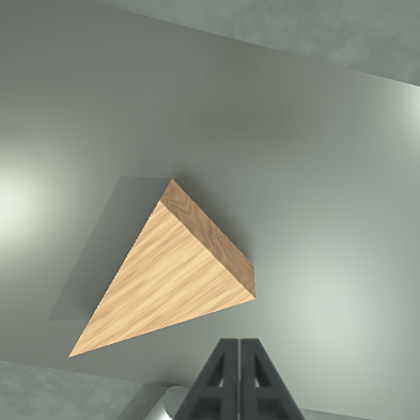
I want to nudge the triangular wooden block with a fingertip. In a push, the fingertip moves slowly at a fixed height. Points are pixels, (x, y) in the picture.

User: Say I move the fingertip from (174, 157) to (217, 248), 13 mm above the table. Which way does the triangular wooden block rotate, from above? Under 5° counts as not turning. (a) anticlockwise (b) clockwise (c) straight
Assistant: b
